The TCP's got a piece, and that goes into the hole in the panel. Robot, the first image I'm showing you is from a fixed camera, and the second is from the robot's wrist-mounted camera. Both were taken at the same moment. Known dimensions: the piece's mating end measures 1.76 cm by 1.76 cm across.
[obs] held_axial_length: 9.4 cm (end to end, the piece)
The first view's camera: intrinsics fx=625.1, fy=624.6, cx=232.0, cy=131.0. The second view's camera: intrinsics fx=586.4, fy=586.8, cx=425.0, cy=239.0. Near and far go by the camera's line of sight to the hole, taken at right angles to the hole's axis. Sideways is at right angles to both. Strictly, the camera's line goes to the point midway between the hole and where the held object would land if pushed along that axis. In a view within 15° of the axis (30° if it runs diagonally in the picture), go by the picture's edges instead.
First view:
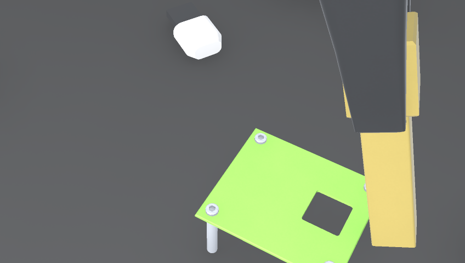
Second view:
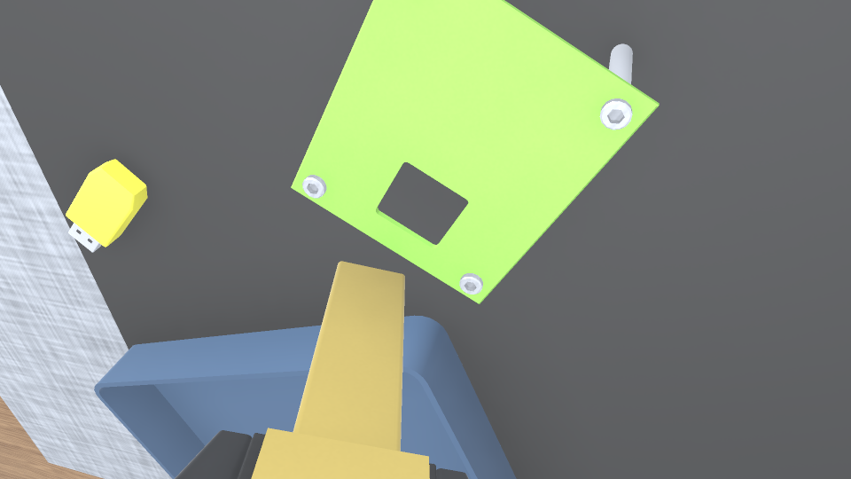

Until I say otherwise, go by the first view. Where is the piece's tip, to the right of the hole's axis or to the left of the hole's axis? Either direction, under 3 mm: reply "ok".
Right
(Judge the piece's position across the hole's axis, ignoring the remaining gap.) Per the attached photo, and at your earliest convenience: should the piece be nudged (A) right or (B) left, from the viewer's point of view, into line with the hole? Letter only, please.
B
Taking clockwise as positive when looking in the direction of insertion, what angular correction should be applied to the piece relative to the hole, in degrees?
16°
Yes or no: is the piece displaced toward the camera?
Yes
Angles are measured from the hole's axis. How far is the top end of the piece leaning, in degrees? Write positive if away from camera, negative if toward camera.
+12°
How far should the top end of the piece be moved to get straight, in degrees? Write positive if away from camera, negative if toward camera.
-12°
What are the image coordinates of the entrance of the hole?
(327, 212)
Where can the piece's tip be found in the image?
(394, 232)
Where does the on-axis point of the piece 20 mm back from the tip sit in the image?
(391, 195)
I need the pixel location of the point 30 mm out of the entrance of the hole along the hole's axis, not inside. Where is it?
(338, 173)
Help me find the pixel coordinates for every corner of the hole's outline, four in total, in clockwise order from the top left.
(317, 189), (354, 206), (338, 236), (300, 218)
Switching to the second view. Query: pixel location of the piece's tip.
(365, 296)
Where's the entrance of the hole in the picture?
(420, 207)
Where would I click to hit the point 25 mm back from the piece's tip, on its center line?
(357, 351)
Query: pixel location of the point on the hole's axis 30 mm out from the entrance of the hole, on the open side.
(376, 286)
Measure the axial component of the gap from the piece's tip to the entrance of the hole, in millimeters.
7.1
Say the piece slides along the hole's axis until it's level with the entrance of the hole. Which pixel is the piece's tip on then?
(375, 280)
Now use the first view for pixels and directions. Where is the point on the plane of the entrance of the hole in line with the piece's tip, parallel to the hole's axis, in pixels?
(390, 240)
